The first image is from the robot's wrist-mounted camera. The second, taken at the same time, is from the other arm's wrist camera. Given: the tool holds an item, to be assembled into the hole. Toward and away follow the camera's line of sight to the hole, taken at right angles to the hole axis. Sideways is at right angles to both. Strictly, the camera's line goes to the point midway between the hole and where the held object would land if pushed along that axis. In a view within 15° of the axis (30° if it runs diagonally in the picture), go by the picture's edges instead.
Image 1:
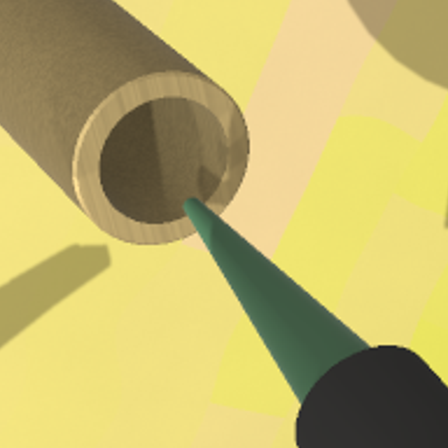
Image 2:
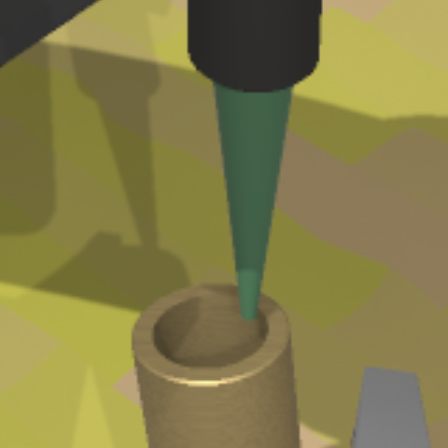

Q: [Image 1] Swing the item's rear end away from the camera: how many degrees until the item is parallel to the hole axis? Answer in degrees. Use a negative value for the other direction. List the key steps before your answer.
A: Tip at (191, 205)
50 mm back along its center line: (382, 430)
If it were straight, that would be at (388, 388)
The difference has a component of 26.3 px away from the camera
At about 6.66 px/mm, that's 26.3 / 6.66 = 3.9 mm
Its rear end leans asin(3.9 / 50) = 4° that way, so its tip points toward the camera
Answer: -4
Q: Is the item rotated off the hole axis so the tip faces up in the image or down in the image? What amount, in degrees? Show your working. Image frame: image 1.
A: Tip at (191, 205)
50 mm back along its center line: (382, 430)
If it were straight, that would be at (388, 388)
The difference has a component of 35.2 px down in the image
At about 9.21 px/mm, that's 35.2 / 9.21 = 3.8 mm
Its rear end leans asin(3.8 / 50) = 4° that way, so its tip points up in the image
Answer: up, 4°
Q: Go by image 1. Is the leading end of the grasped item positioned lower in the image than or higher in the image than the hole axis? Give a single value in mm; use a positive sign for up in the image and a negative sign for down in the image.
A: -1.8
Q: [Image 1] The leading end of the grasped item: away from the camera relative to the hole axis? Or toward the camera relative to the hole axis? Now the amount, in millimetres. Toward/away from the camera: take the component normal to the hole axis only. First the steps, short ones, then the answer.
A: Image 1: tip at (191, 205), hole at (165, 161)
Image 2: tip at (248, 315), hole at (210, 331)
Let g be the gap along the axis, d the offset away from image 1's camera, and s the offset downward in image 1
s ≈ 1.8 mm
In image 1 it looks 6.1 mm out along the axis: 0.54 g + 0.84 d - 0.01 s = 6.1
In image 2 it looks 1.7 mm out along the axis: 0.78 g + 0.14 d - 0.61 s = 1.7
Solving: g = 2.6 mm, d = 5.6 mm
Answer: away, 5.6 mm
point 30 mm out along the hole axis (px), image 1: (273, 261)
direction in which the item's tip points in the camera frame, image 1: [-0.57, -0.56, 0.60]
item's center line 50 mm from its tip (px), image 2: (254, 25)
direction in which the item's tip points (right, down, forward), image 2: [-0.11, 0.67, 0.73]
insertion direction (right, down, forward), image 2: [-0.01, 0.70, 0.71]
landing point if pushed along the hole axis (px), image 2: (250, 328)
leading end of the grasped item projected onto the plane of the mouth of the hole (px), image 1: (183, 197)
